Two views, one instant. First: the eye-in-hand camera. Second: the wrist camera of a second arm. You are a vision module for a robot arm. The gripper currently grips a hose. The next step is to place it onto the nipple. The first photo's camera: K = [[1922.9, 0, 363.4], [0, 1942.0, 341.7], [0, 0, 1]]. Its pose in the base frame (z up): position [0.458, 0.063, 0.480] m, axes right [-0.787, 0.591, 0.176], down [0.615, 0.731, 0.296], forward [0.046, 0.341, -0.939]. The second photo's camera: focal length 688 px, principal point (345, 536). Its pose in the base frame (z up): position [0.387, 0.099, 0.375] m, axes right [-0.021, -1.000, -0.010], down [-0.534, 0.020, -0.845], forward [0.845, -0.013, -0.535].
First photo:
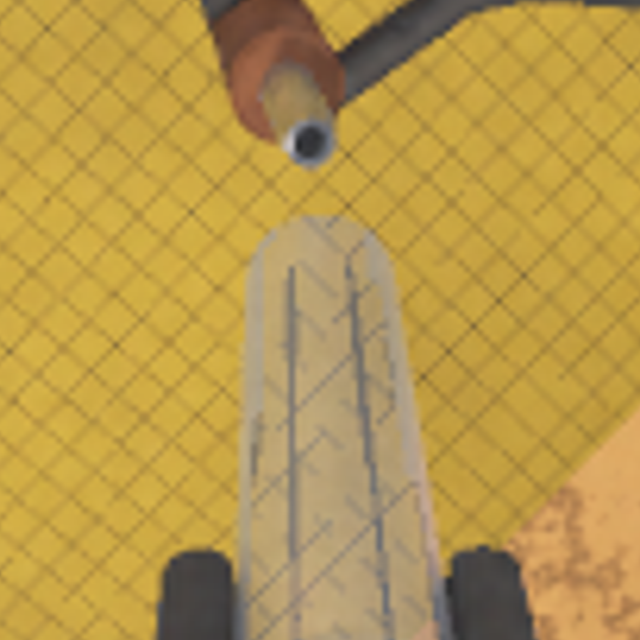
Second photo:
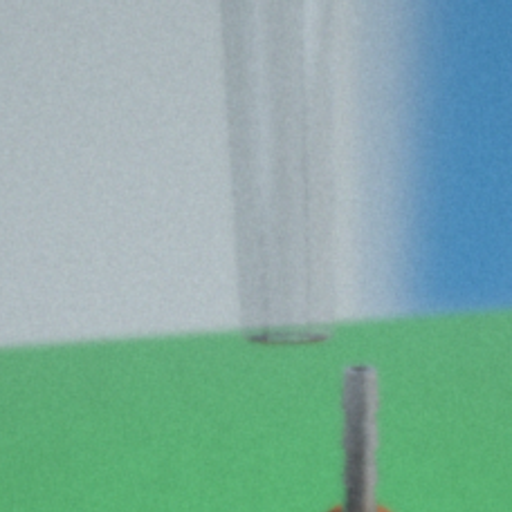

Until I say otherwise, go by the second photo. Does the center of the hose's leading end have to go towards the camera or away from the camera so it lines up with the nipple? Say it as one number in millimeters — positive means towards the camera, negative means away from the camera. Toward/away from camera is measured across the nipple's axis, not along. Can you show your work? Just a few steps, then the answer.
The second photo: leading end at (288, 338), nipple at (360, 369)
The first photo: leading end at (320, 284), nipple at (310, 143)
Let g be the gap along the axis, d the offset away from the second photo's camera, and s the offset to the right in the second photo
s ≈ -7.8 mm
In the second photo it looks 3.3 mm out along the axis: 0.97 g + 0.26 d + 0.01 s = 3.3
In the first photo it looks -3.2 mm across the axis (right is positive): -0.96 d - 0.26 s = -3.2
Solving: g = 2.0 mm, d = 5.4 mm
Final answer: 5.4
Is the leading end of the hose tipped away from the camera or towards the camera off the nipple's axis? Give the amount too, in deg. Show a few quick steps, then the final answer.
If it were straight, the hose would be seen about 77° from end-on
It's seen about 83° from end-on
Its back end leans 83 - 77 = 6° away from the camera, so its leading end points towards the camera
Final answer: 6 deg towards
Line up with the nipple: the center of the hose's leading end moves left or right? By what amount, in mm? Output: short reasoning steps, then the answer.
Leading end at (288, 338), nipple at (360, 369)
Gap along the axis ≈ 2.1 mm
Pushed straight on, it lands at (289, 357)
Its miss has a component of 70.5 px left
Scale that way ≈ 9.09 px/mm
Offset = 70.5 / 9.09 = 7.8 mm
Final answer: 7.8 mm right
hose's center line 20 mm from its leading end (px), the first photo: (328, 405)
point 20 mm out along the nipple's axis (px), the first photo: (344, 222)
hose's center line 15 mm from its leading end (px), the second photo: (282, 189)
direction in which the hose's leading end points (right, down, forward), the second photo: [0.01, 0.92, 0.39]
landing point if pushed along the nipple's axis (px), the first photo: (317, 275)
